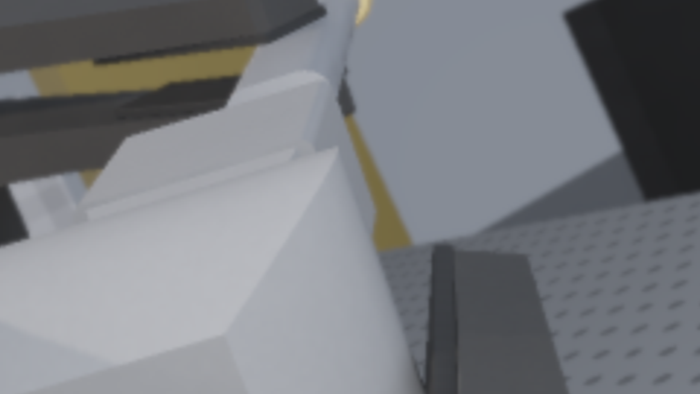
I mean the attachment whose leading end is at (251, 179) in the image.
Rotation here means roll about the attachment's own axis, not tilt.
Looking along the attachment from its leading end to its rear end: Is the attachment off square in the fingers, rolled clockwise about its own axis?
Yes
